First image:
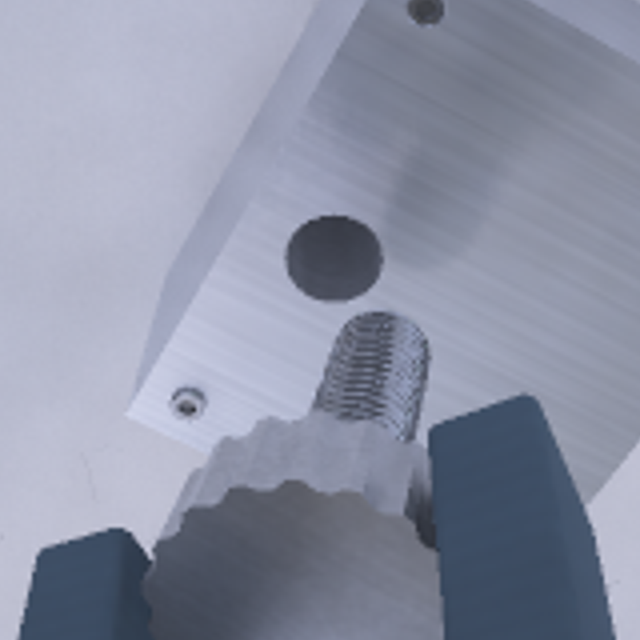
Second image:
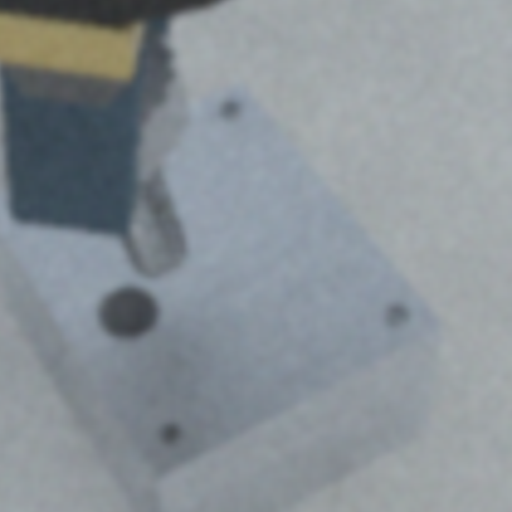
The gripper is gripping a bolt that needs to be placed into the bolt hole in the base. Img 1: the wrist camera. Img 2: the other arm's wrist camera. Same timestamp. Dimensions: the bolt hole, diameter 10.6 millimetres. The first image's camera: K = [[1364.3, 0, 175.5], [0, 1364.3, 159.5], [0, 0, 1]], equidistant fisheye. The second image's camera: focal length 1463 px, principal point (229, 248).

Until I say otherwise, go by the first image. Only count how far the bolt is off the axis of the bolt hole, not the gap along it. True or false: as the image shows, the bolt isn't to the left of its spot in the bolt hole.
True
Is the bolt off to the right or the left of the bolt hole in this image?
The right
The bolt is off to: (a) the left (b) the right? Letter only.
b
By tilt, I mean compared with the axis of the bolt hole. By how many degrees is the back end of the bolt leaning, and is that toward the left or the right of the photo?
7°, toward the left.
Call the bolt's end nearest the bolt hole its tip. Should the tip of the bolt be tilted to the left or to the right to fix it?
The tip should be tilted to the left.
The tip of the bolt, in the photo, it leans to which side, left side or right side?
right
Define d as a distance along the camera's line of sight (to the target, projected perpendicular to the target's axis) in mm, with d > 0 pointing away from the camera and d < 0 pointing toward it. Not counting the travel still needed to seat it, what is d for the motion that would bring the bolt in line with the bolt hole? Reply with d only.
-3.7
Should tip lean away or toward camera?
toward
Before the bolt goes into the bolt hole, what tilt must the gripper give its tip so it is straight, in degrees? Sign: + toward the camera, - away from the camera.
+5°
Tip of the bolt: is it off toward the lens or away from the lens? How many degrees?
Away from the lens, 5°
